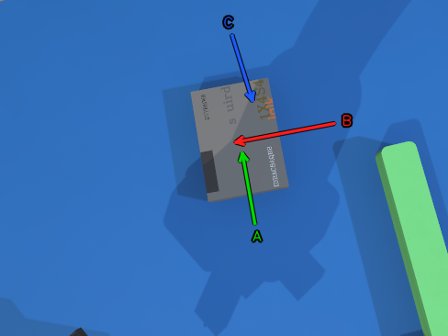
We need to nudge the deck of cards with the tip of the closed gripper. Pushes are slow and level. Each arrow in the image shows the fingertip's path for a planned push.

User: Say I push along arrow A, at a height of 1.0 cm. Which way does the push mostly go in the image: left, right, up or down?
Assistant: up

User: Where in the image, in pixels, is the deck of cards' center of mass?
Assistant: (240, 140)

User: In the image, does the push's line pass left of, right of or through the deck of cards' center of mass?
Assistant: Through it

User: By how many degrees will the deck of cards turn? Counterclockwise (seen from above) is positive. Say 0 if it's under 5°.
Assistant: 0
